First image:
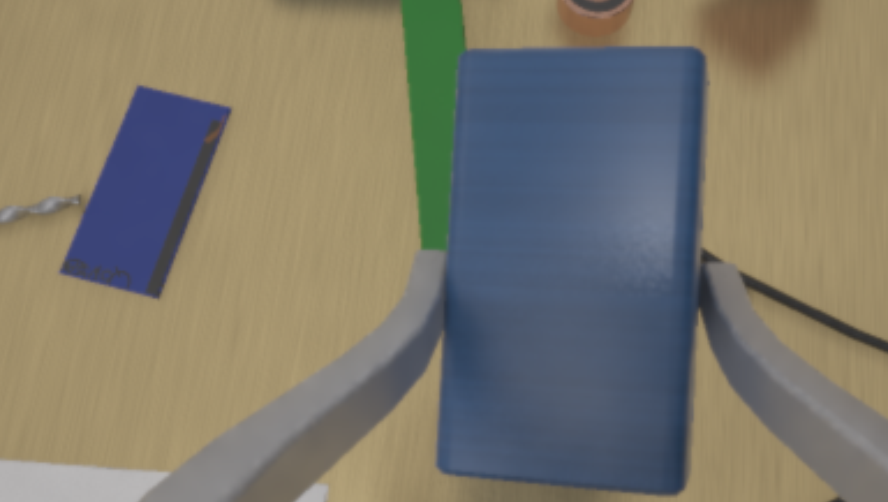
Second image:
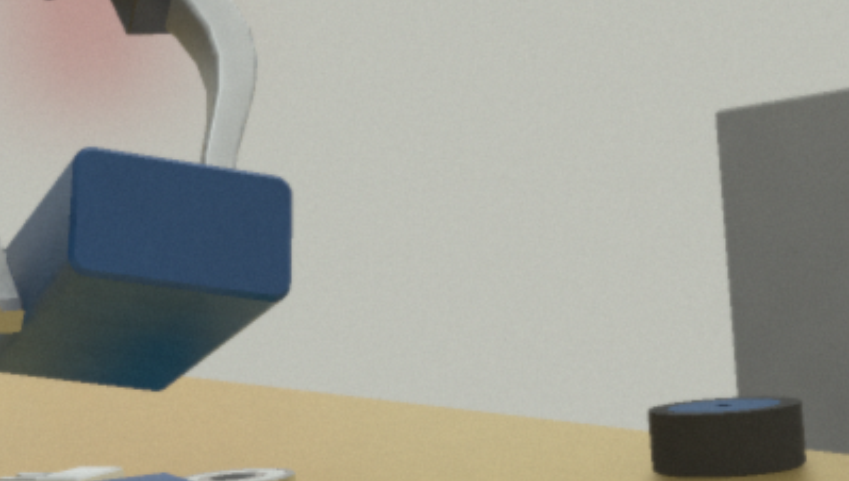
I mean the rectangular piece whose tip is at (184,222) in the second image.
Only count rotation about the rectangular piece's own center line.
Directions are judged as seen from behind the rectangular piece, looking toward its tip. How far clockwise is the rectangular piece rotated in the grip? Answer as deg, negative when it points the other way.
-13
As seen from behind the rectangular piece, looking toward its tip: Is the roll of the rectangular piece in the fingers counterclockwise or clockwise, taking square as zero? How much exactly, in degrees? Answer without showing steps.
13° counterclockwise
